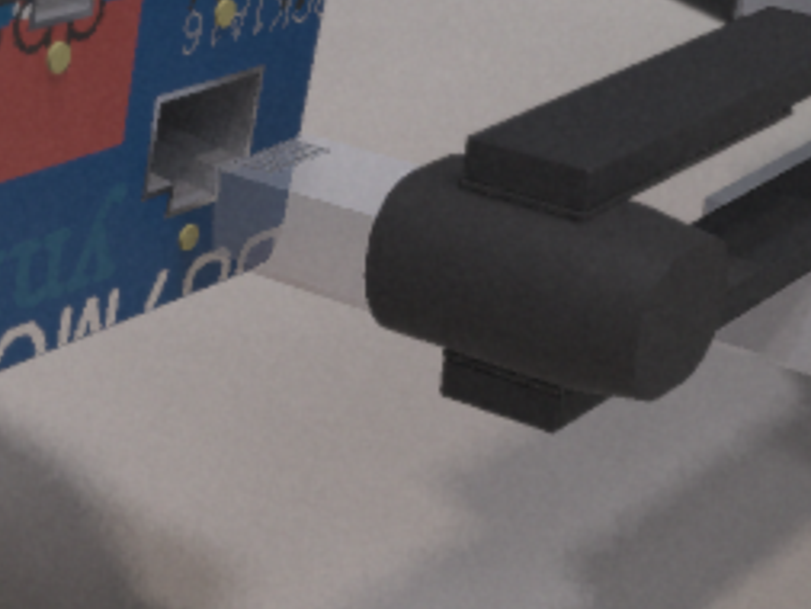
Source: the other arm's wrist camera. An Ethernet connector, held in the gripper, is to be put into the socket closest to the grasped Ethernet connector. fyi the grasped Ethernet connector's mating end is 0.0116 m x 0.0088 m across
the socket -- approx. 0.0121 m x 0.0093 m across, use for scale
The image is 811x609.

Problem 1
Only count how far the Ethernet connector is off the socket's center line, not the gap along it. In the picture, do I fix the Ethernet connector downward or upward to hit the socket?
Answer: Fix it upward in the picture.
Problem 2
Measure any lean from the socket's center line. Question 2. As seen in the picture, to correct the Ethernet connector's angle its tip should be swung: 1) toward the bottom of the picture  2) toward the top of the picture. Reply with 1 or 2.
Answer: 2
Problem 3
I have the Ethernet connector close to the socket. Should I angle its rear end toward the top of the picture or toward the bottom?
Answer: Bottom
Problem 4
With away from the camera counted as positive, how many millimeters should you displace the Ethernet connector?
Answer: -6 mm
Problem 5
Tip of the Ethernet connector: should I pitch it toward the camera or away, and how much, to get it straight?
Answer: Toward, 3°
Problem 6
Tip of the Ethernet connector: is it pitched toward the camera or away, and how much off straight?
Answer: Away, 3°
